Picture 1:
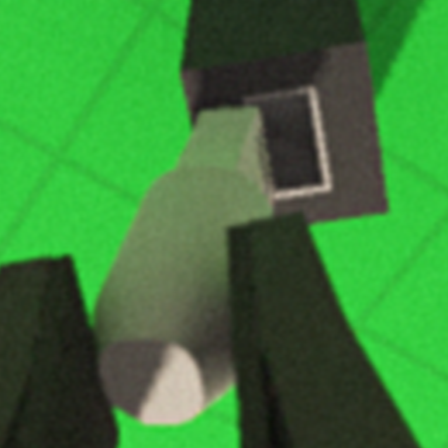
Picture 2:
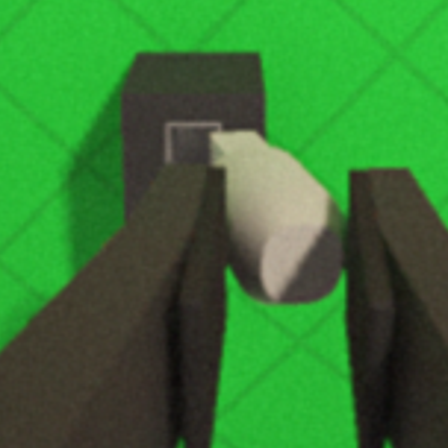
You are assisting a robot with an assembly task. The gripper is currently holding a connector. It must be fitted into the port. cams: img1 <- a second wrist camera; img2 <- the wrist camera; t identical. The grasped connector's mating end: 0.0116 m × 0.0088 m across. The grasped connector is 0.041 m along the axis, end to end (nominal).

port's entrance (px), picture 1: [287, 144]
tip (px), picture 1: [239, 153]
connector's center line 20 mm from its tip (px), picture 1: [201, 251]
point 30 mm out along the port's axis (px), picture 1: [292, 281]
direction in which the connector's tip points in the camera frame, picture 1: [0.22, -0.60, 0.77]
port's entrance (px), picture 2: [194, 164]
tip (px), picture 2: [232, 170]
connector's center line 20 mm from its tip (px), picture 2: [262, 210]
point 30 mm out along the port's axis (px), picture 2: [187, 240]
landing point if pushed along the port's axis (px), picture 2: [232, 167]
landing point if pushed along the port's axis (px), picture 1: [239, 148]
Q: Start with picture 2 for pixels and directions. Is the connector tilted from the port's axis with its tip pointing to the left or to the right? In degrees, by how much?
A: 11° left
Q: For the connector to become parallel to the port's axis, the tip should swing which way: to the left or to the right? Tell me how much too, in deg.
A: 11° right
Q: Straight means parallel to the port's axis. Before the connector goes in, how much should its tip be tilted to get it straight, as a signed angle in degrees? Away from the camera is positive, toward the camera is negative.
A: -3°
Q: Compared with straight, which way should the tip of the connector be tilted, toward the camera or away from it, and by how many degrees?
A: Toward the camera, 3°
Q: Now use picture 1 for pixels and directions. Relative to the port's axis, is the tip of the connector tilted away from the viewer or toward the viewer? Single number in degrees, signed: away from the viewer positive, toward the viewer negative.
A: -4
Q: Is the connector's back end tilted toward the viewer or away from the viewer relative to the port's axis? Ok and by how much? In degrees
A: 4° away
